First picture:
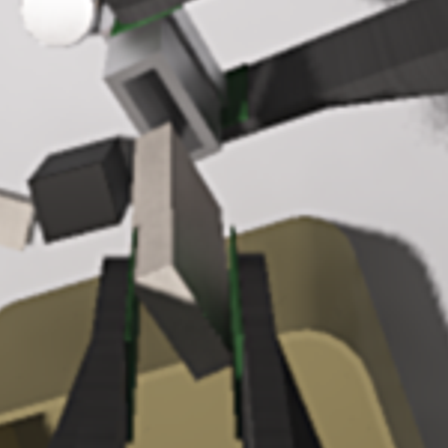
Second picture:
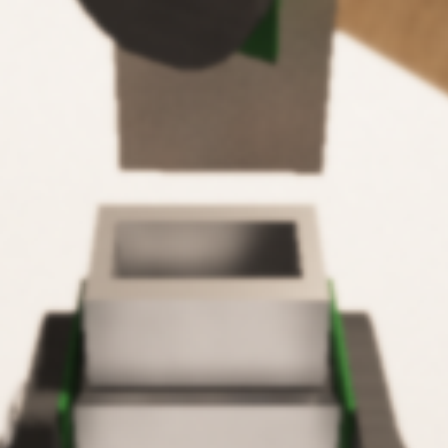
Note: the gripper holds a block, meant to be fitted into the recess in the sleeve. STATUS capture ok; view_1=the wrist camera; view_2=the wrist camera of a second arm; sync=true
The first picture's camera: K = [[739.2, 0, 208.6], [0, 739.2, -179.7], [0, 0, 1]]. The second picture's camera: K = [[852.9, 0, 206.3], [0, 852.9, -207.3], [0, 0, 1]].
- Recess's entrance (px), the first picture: [163, 115]
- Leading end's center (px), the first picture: [179, 173]
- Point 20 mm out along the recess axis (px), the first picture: [160, 200]
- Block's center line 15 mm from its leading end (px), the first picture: [182, 251]
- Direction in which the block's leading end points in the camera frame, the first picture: [-0.06, -0.28, 0.96]
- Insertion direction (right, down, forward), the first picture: [-0.03, -0.30, 0.95]
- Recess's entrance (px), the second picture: [206, 248]
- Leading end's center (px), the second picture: [220, 149]
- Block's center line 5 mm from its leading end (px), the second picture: [221, 108]
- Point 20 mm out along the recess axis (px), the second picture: [206, 98]
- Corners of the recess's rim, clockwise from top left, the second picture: [116, 220], [296, 220], [303, 278], [109, 278]
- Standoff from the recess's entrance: 17.6 mm
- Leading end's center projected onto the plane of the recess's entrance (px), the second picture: [219, 283]
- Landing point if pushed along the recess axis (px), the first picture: [180, 101]

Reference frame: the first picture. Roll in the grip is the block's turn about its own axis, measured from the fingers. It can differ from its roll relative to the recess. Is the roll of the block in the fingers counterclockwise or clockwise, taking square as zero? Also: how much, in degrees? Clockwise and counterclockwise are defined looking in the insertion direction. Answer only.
27° counterclockwise

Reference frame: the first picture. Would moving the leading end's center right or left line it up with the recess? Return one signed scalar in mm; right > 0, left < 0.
-3.0

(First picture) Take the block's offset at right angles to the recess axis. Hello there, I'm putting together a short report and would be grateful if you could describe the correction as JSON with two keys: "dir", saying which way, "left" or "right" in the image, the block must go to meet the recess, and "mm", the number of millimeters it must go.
{"dir": "left", "mm": 3.0}

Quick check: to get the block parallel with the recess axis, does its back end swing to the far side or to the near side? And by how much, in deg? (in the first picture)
1° to the far side

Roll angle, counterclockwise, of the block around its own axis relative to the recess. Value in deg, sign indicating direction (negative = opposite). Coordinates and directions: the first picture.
-1

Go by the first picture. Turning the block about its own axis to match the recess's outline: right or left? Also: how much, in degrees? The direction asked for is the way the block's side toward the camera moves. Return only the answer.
1° left

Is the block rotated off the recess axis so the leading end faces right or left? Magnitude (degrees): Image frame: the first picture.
1° left

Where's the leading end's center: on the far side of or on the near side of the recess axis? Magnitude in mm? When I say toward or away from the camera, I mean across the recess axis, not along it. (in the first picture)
3.2 mm to the near side

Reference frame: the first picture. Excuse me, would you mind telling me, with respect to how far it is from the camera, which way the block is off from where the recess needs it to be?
Too near the camera

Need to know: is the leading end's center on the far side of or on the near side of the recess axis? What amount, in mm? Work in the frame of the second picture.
4.1 mm to the near side
